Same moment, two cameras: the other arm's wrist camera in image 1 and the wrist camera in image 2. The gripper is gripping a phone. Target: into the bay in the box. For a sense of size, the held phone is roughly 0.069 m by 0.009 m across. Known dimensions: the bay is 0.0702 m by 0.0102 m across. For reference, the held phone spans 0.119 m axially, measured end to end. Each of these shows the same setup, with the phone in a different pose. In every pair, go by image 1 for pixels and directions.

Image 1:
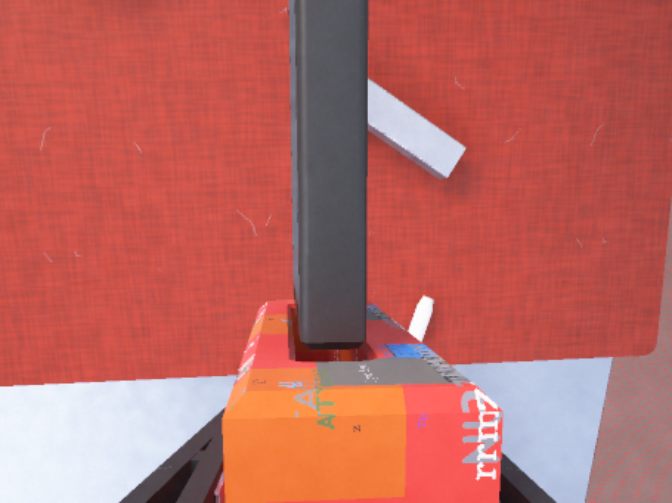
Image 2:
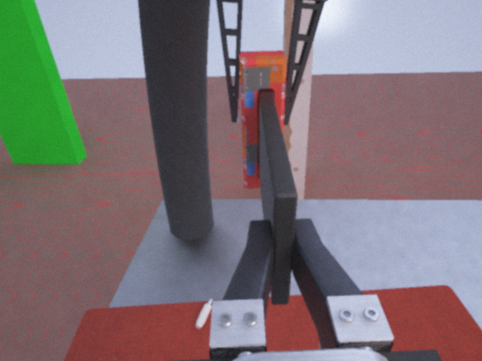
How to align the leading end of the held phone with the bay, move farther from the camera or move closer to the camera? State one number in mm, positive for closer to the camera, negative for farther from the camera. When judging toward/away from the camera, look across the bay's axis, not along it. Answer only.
0.0
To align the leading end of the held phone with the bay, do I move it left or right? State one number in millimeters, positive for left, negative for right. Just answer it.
0.0
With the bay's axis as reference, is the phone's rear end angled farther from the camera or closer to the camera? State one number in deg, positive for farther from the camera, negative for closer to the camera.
0
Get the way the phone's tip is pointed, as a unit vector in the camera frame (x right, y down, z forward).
[0.00, 0.98, 0.18]

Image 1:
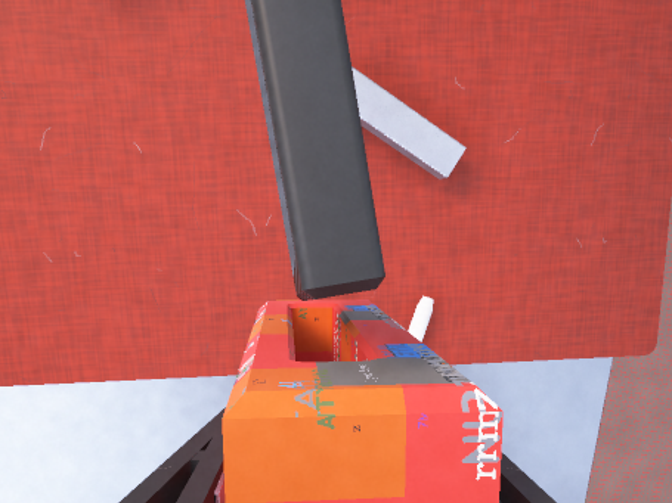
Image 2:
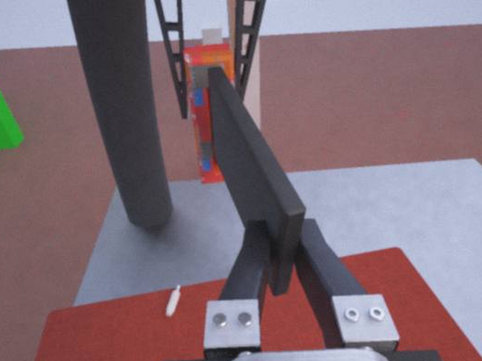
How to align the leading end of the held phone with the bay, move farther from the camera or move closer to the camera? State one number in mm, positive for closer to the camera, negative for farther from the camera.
-18.2
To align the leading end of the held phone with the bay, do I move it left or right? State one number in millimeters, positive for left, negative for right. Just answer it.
1.4
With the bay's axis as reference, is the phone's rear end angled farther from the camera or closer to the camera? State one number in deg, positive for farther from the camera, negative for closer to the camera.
6
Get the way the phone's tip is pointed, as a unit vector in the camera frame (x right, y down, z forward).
[0.17, 0.98, 0.09]

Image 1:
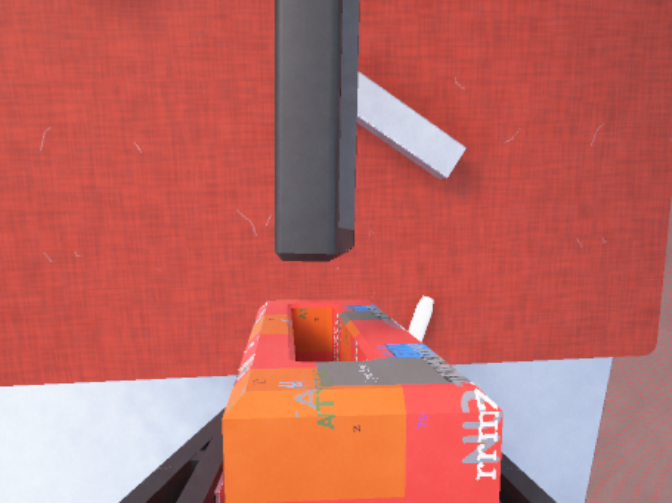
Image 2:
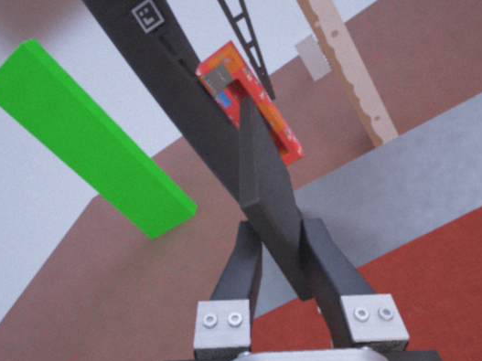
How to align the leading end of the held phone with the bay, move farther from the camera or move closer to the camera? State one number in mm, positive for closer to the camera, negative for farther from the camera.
8.2
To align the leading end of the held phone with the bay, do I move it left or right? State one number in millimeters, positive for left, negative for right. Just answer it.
0.9
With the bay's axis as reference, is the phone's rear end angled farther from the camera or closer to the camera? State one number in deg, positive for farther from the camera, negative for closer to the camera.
0
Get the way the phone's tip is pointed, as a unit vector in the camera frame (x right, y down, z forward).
[-0.02, 0.98, 0.18]

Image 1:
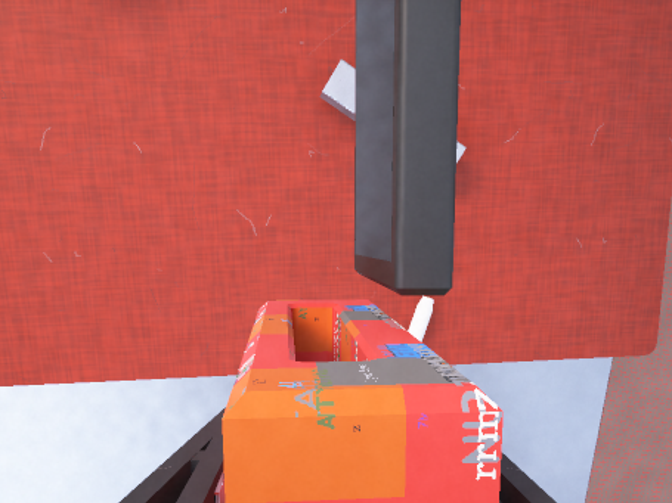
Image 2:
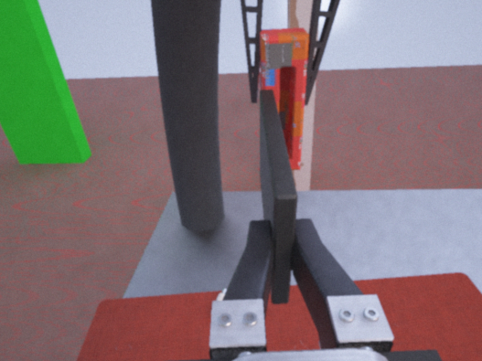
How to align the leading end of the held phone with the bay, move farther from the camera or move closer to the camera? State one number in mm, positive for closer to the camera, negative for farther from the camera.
12.1
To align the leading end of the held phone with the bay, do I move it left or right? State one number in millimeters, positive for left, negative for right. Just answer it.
13.7
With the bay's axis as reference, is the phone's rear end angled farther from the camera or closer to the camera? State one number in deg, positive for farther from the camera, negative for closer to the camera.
1
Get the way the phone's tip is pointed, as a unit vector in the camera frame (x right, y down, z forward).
[0.00, 0.99, 0.17]
